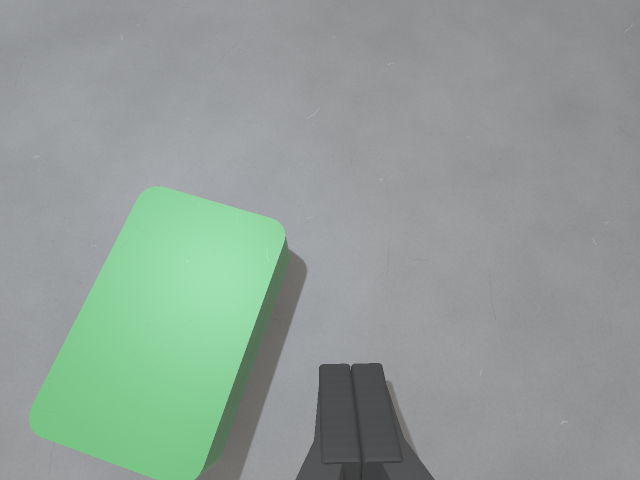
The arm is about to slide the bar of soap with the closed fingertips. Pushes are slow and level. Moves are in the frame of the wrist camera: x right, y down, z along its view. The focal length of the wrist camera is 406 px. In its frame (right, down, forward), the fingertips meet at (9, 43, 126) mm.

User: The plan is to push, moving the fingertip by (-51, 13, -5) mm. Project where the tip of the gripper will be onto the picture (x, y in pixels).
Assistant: (180, 428)

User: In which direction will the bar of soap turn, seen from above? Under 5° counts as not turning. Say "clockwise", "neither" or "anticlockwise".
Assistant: clockwise
